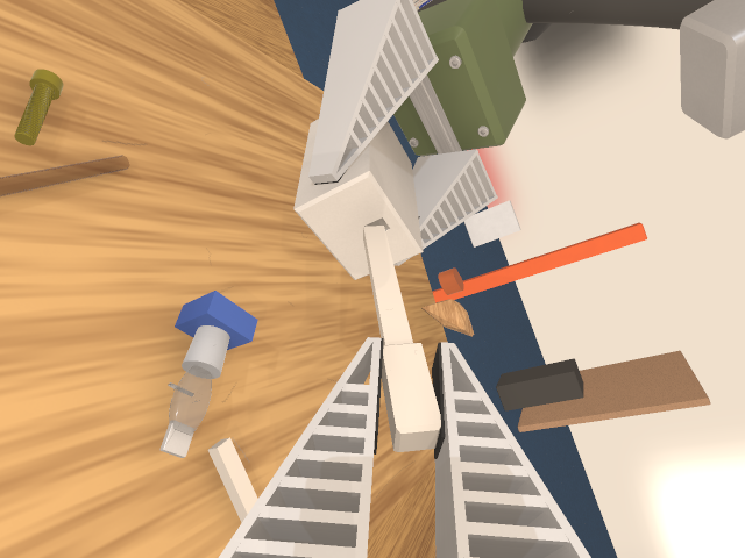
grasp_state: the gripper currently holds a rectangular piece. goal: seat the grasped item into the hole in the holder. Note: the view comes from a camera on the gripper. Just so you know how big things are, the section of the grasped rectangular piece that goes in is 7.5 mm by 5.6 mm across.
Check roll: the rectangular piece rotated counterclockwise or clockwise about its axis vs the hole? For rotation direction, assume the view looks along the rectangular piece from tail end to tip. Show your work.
Across its tip, its midline runs from (363, 232) to (383, 231)
Matched to the hole, that would run from (364, 236) to (382, 227)
So it's rolled about 31° clockwise
=> clockwise

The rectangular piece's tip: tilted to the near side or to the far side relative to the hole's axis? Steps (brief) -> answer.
If it were straight, the rectangular piece would be seen about 39° from end-on
It's seen about 36° from end-on
Its tail end leans 39 - 36 = 3° to the near side, so its tip points to the far side
=> far side

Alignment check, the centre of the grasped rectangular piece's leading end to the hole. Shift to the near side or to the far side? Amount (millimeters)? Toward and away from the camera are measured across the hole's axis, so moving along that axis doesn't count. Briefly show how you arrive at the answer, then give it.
Tip at (373, 232), hole at (377, 227)
Gap along the axis ≈ 5.2 mm
Pushed straight in, it lands at (373, 223)
Its miss has a component of 4.5 px to the near side
Scale that way ≈ 2.11 px/mm
Offset = 4.5 / 2.11 = 2.1 mm
=> 2.1 mm to the far side

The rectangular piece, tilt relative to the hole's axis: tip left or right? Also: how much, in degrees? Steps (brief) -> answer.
Tip at (373, 232)
50 mm back along its center line: (395, 334)
If it were straight, that would be at (374, 342)
The difference has a component of 20.5 px right
At about 3.51 px/mm, that's 20.5 / 3.51 = 5.8 mm
Its tail end leans asin(5.8 / 50) = 7° that way, so its tip points left
=> 7 degrees left

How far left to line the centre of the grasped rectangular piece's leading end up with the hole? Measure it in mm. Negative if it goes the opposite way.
-1.4

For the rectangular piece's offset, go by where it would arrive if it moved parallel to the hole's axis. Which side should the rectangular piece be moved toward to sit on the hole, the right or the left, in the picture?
right
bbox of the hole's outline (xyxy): [364, 217, 390, 237]
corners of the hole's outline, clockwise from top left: (364, 226), (382, 217), (390, 229), (372, 237)
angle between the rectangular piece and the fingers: 12 degrees
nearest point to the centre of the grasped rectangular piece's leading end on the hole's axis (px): (377, 236)
